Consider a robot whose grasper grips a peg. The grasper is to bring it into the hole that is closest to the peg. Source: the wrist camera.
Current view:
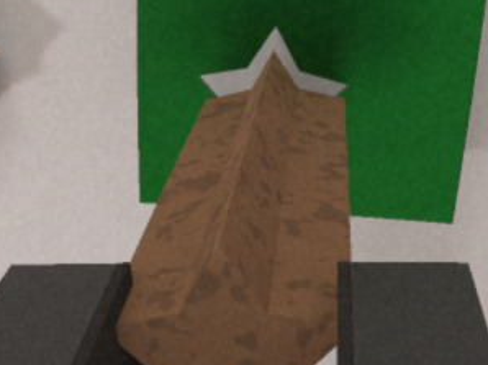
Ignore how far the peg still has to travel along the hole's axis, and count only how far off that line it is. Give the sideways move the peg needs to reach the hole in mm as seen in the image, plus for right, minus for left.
-1.4 mm

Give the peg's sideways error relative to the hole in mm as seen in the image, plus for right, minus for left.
+1.4 mm

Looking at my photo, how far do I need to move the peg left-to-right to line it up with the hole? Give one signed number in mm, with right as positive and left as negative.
-1.4 mm

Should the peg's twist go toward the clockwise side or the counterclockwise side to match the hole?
clockwise

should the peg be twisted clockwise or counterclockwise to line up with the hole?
clockwise

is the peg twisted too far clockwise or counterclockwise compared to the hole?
counterclockwise

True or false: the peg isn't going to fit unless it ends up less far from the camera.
True
